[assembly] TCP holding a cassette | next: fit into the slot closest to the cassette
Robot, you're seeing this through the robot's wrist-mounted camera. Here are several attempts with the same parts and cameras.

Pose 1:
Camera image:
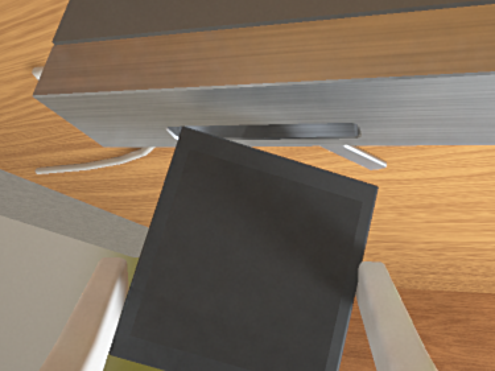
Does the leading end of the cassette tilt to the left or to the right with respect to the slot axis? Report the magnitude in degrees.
right, 10 degrees
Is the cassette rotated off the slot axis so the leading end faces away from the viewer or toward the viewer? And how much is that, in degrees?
toward, 18 degrees
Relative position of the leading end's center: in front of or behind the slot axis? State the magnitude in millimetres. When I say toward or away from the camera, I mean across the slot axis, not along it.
in front, 5 mm
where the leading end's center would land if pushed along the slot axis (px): (282, 127)

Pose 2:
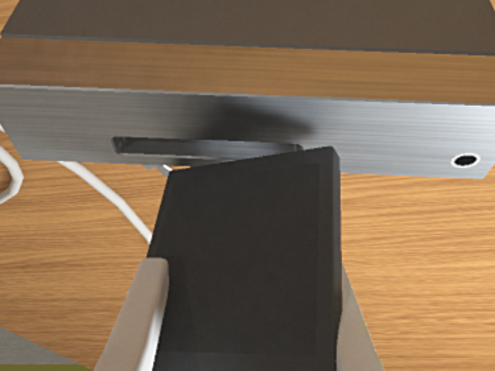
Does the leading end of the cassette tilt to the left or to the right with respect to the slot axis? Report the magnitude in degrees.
right, 5 degrees
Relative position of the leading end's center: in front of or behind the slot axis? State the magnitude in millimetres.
behind, 1 mm
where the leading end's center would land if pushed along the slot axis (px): (249, 155)

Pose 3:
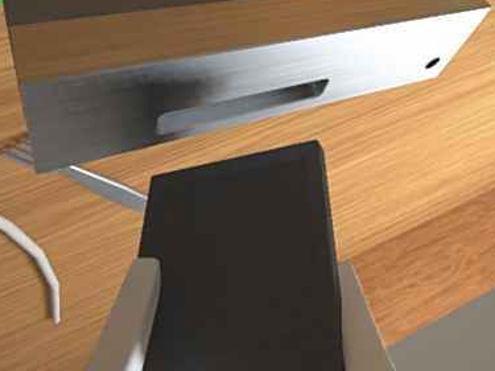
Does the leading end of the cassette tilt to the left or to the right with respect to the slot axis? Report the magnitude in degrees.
right, 22 degrees
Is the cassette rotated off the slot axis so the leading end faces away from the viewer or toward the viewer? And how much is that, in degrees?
away, 11 degrees
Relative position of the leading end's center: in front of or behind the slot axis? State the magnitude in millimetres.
behind, 8 mm
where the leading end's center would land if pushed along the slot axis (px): (219, 132)

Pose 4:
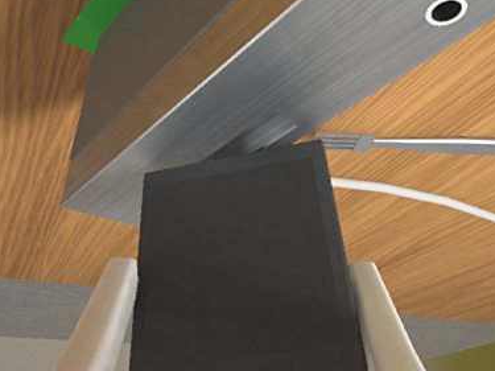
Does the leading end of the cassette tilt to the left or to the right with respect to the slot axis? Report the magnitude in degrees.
left, 2 degrees
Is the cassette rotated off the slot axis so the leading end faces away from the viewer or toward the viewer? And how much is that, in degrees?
toward, 1 degree
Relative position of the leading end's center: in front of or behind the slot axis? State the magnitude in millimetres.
in front, 3 mm
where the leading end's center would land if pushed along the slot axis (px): (233, 155)

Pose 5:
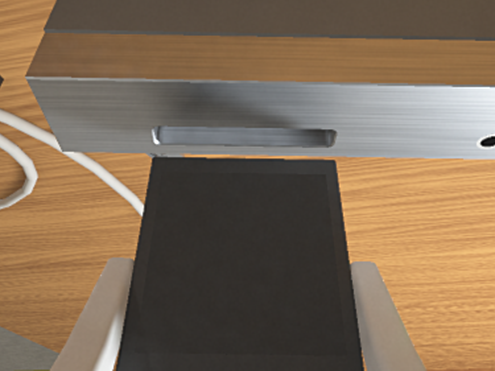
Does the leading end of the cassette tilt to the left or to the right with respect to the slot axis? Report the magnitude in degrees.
0 degrees
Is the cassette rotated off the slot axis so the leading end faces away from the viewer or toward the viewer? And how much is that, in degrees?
0 degrees
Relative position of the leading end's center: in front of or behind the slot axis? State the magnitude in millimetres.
0 mm
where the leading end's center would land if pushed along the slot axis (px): (244, 137)

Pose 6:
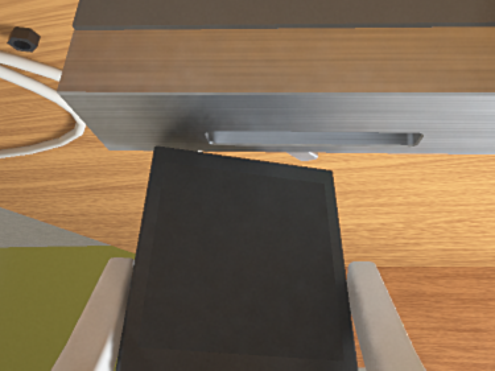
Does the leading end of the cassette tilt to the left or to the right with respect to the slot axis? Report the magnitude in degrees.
left, 2 degrees
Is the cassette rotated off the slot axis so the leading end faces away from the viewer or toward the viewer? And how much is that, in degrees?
away, 12 degrees
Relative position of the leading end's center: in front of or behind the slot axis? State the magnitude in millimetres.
behind, 16 mm
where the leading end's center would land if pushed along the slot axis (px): (244, 158)

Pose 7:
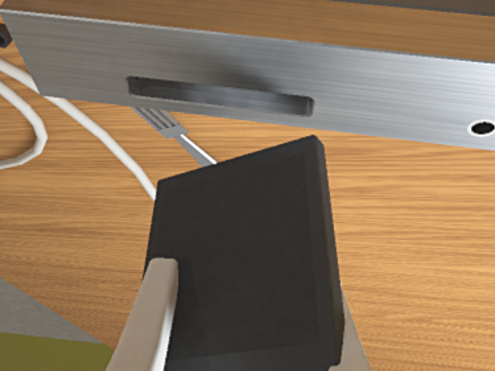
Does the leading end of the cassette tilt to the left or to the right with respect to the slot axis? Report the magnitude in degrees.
left, 7 degrees
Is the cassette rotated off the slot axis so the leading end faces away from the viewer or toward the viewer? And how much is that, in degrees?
away, 1 degree
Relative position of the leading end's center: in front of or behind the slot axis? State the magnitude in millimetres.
behind, 11 mm
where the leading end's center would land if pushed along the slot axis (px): (243, 124)
